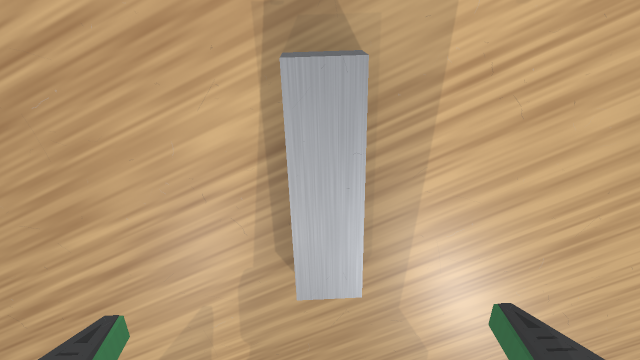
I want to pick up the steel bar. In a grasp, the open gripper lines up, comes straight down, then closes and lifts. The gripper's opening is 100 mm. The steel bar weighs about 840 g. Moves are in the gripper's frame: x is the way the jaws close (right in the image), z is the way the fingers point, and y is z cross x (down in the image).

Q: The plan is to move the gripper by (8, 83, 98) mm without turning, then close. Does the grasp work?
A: No.

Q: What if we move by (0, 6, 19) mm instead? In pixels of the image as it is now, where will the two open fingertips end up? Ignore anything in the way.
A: (158, 293) and (459, 284)

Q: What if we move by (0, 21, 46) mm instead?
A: (189, 275) and (429, 268)

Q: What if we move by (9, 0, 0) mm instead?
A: (160, 324) and (521, 313)

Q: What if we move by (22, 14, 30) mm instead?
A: (234, 287) and (505, 279)

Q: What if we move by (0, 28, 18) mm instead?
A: (168, 345) and (451, 336)
